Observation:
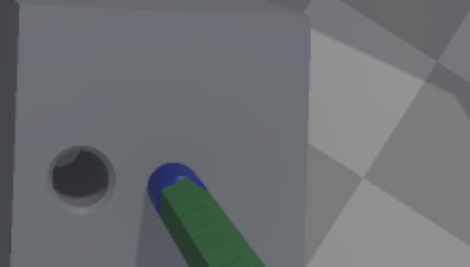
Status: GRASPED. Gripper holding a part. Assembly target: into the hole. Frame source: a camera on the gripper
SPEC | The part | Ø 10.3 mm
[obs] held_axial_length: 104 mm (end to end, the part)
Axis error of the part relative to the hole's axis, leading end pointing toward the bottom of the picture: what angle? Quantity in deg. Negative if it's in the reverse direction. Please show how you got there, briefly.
Leading end at (172, 186)
30 mm back along its center line: (210, 243)
If it were straight, that would be at (216, 233)
The difference has a component of 9.6 px toward the bottom of the picture
At about 5.91 px/mm, that's 9.6 / 5.91 = 1.6 mm
Its back end leans asin(1.6 / 30) = 3° that way, so its leading end points toward the top of the picture
So: -3

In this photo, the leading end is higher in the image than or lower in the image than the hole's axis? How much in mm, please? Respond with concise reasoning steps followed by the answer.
Leading end at (172, 186), hole at (81, 180)
Gap along the axis ≈ 0.4 mm
Pushed straight in, it lands at (172, 186)
Its miss has a component of 5.6 px toward the bottom of the picture
Scale that way ≈ 5.1 px/mm
Offset = 5.6 / 5.1 = 1.1 mm
So: 1.1 mm lower
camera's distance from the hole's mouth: 23.8 cm
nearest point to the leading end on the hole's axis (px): (81, 180)
